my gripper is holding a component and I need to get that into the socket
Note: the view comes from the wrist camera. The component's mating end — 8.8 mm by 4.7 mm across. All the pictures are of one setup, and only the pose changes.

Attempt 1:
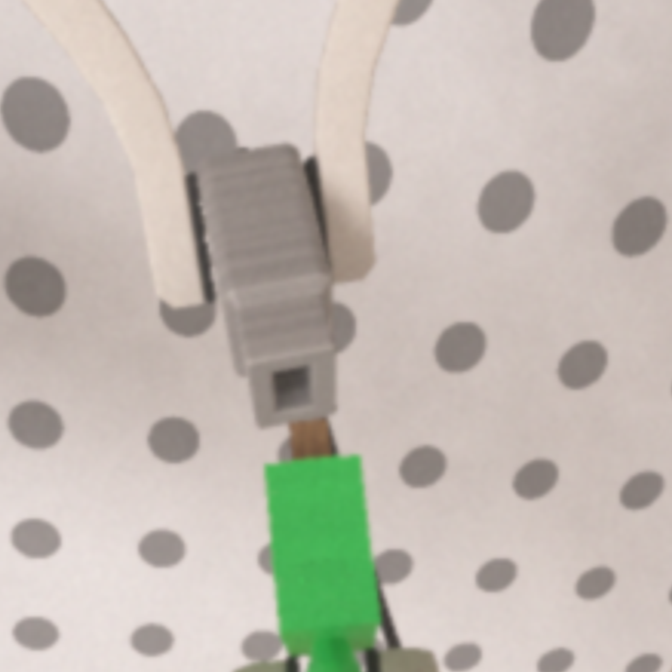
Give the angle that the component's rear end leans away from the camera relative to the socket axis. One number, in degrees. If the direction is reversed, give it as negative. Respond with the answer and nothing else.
7.8
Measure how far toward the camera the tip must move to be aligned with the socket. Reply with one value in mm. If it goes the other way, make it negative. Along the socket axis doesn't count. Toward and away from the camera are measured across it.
-1.9

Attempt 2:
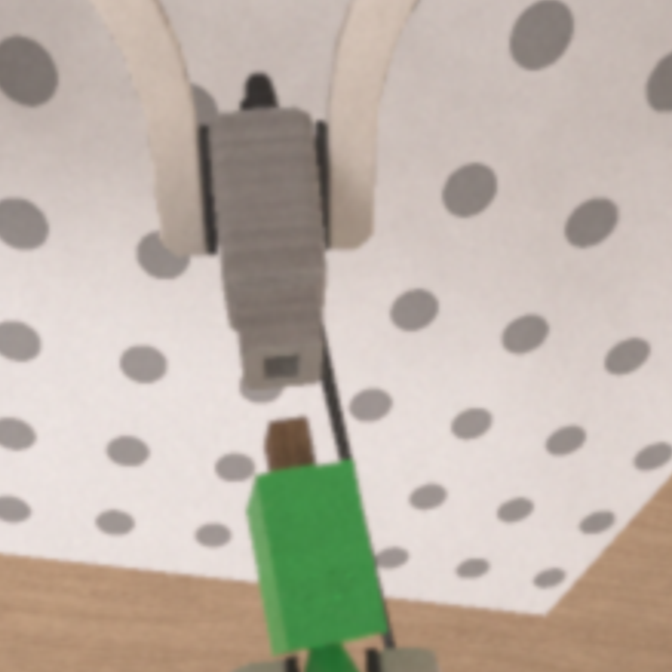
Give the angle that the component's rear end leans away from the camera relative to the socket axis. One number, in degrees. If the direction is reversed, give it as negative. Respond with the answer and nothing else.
1.3
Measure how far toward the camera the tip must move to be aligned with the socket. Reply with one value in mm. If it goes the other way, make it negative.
-17.8

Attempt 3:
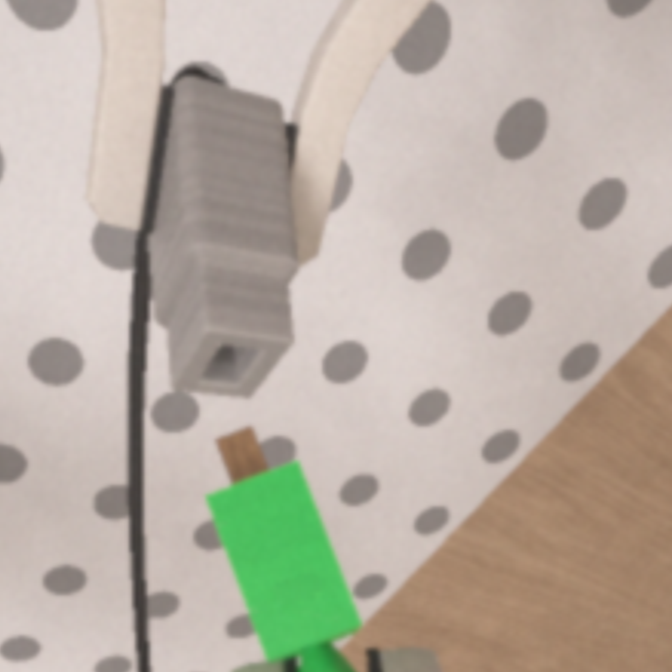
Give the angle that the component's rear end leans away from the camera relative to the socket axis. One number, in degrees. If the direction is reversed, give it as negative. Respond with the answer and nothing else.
5.9
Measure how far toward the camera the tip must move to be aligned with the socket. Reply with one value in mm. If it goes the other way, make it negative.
0.0

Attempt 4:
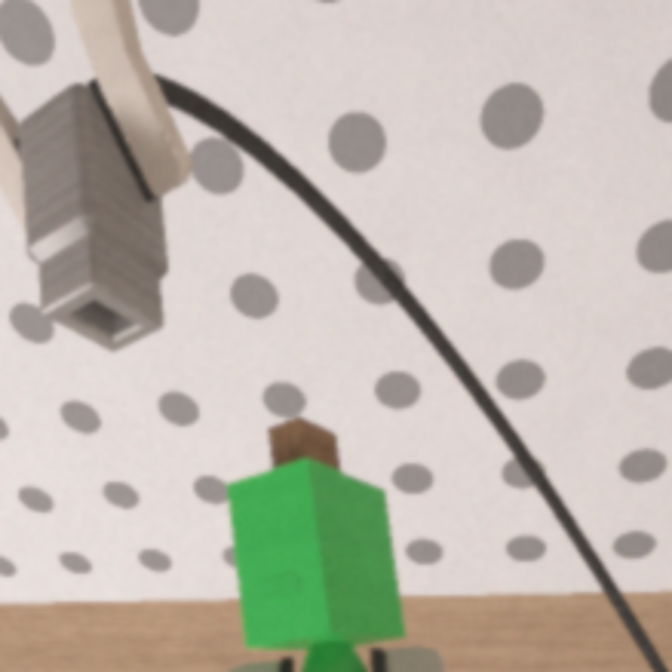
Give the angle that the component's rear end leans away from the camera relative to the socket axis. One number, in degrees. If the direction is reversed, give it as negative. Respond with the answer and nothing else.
4.8
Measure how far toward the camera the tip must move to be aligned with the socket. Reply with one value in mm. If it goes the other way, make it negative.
-20.1

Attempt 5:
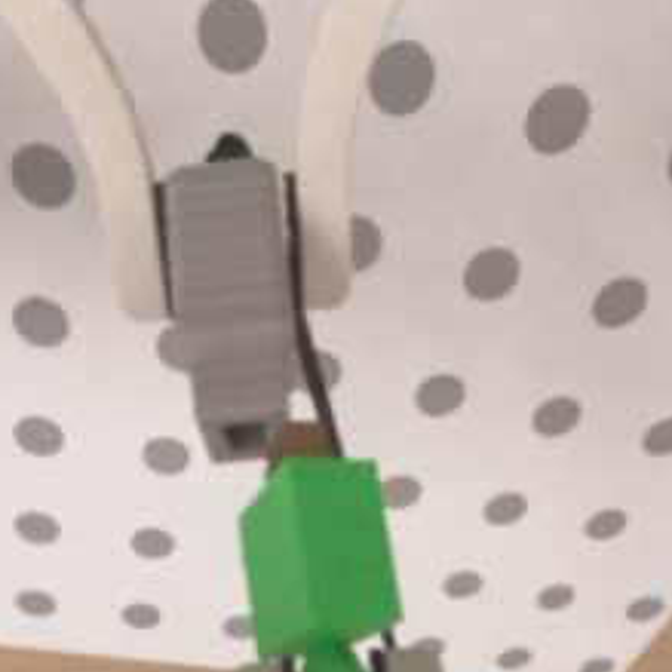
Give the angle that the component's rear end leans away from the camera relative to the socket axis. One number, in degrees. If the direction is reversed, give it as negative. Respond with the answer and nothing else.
-0.2
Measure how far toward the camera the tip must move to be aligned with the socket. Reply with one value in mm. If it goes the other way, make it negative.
-0.8

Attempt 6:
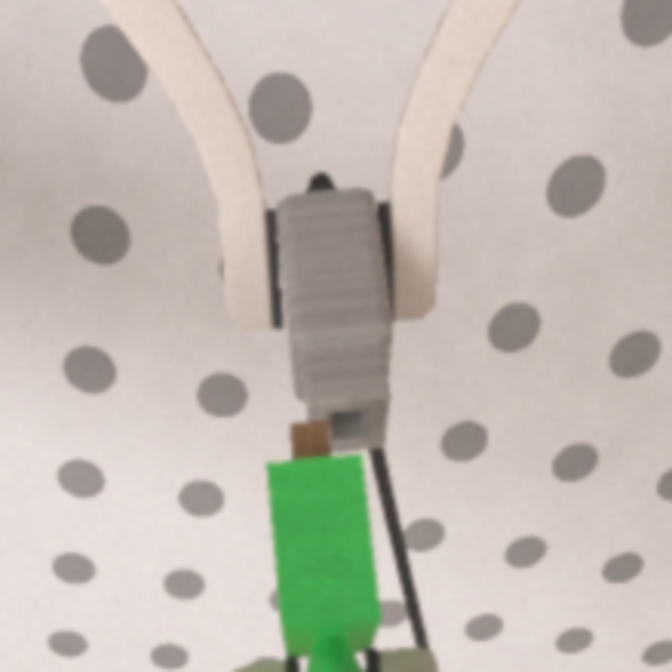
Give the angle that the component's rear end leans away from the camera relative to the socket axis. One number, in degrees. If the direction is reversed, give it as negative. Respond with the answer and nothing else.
2.5
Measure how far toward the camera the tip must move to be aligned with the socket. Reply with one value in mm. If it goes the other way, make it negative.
-12.1

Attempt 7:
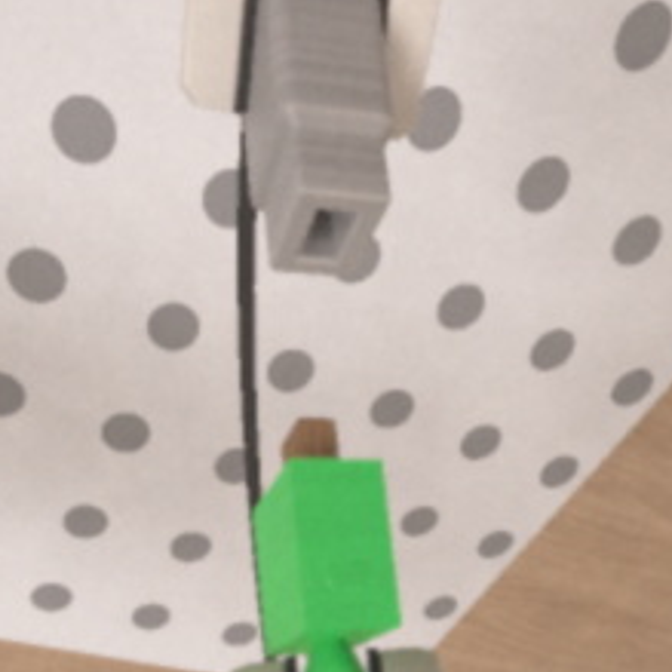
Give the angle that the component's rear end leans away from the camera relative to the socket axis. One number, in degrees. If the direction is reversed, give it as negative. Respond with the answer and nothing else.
2.2
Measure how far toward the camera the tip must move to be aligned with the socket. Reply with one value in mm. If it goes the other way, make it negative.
6.4
